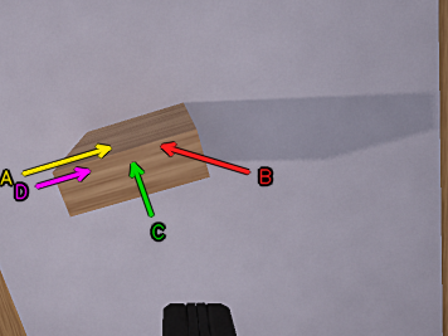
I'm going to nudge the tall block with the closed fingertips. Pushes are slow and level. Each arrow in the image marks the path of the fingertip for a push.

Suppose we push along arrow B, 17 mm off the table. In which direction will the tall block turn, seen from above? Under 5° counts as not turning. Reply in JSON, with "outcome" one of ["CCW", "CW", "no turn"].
{"outcome": "CCW"}
